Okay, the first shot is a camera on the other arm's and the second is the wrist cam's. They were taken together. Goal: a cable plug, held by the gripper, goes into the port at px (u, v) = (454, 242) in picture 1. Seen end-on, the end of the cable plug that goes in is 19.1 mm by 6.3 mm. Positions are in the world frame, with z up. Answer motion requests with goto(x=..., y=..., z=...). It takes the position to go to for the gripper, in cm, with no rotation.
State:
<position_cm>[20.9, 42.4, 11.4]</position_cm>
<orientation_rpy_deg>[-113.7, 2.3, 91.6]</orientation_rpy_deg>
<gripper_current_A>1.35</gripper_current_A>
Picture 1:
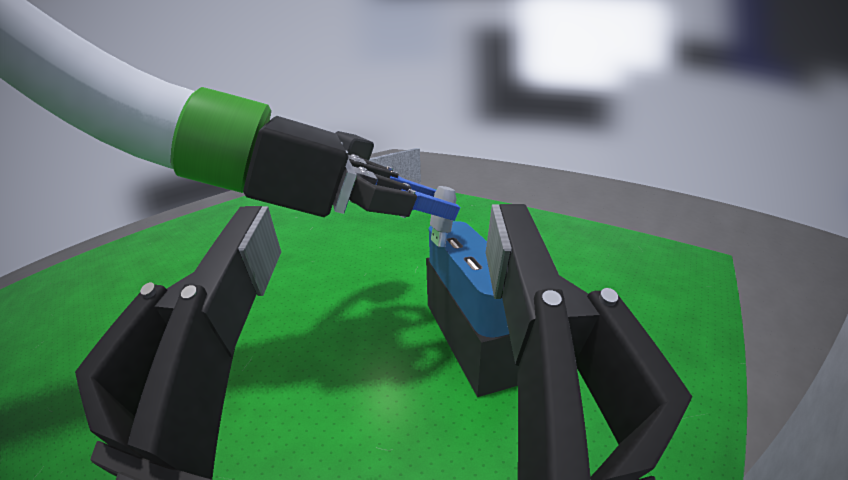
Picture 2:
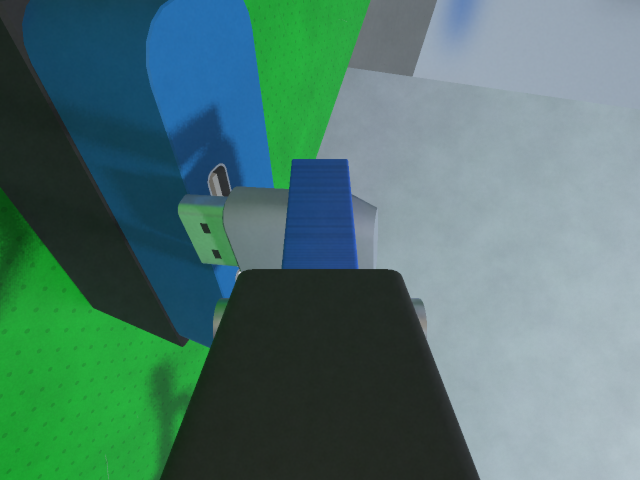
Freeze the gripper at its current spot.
goto(x=20.9, y=42.4, z=11.4)
